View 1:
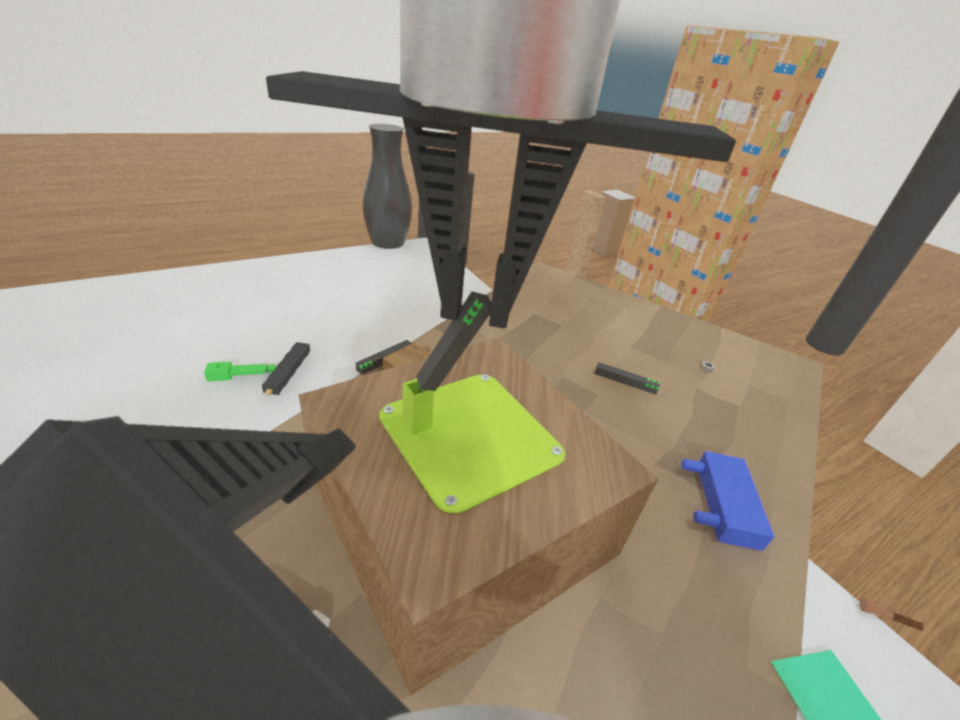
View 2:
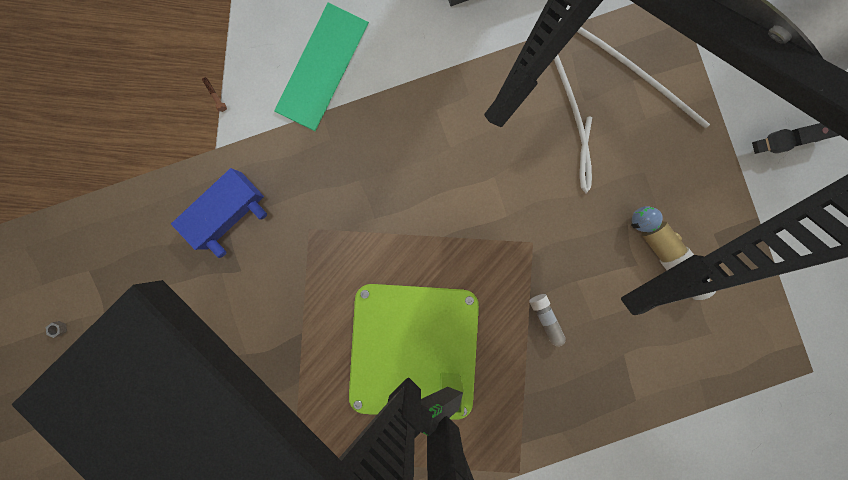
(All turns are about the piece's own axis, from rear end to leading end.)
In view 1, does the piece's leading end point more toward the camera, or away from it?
away
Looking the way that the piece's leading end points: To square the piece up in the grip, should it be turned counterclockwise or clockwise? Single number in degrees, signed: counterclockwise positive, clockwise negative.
-30
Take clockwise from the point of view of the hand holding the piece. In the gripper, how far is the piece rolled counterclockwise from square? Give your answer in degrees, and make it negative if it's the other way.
30
